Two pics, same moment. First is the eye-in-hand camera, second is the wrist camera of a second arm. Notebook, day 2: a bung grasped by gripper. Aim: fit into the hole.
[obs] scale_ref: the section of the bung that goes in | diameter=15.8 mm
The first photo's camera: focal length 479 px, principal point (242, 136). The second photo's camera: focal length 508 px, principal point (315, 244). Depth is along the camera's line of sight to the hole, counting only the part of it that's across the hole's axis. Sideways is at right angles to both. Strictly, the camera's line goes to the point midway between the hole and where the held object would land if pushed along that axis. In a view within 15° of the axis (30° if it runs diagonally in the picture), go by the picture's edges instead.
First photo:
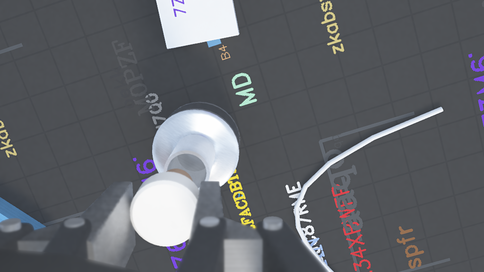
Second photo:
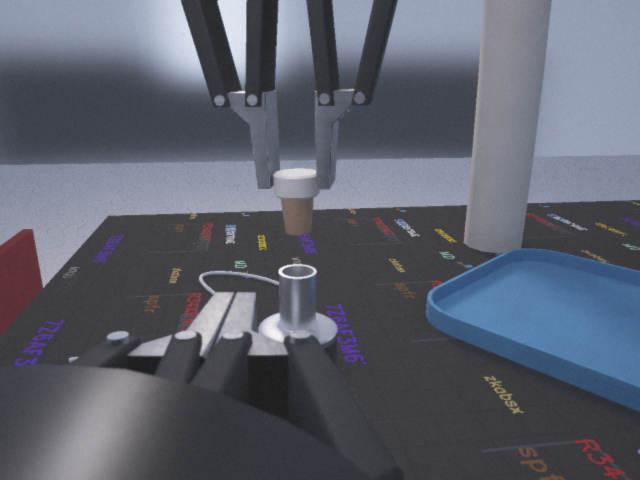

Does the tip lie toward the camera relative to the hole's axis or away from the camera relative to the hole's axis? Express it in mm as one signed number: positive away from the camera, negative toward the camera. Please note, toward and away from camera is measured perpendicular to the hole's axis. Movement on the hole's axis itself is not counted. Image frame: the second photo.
-2.5
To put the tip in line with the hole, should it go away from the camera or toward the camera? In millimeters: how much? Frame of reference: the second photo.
Away, 2.5 mm
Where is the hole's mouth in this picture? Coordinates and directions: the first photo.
(186, 172)
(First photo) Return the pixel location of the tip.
(176, 184)
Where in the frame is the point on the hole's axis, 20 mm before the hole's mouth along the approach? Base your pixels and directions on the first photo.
(179, 188)
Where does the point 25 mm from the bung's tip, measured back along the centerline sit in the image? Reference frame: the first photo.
(166, 209)
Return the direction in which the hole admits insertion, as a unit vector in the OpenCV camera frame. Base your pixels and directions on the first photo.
[0.02, -0.23, 0.97]
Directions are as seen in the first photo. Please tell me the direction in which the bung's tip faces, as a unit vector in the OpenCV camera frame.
[-0.01, -0.22, 0.97]
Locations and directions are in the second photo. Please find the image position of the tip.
(298, 231)
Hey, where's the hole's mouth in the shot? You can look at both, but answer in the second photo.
(297, 271)
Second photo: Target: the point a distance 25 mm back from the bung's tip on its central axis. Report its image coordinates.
(296, 181)
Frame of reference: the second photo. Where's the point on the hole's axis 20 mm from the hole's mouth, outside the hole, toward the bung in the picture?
(297, 234)
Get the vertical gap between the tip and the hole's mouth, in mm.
22.1 mm
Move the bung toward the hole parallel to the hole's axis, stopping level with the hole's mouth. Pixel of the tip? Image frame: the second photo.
(298, 273)
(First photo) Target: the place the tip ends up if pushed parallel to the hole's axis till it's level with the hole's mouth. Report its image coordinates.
(184, 167)
